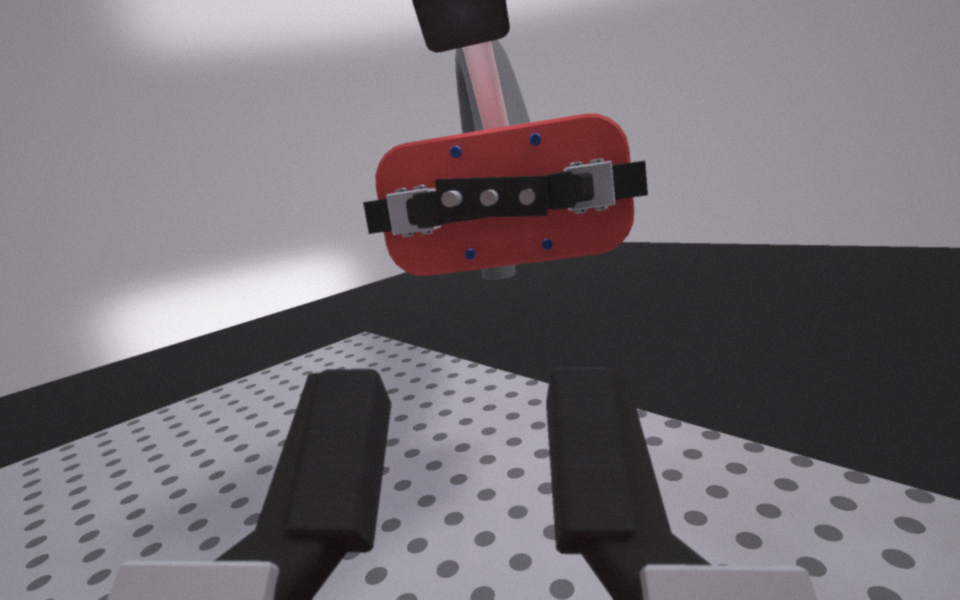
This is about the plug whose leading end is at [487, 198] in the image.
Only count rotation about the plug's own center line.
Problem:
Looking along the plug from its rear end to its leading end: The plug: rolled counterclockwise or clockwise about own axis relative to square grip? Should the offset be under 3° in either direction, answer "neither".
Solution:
counterclockwise

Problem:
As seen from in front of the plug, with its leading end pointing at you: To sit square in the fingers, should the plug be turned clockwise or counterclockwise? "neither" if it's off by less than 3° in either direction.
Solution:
counterclockwise

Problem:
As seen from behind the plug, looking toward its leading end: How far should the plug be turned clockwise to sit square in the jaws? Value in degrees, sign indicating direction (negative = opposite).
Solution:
+7
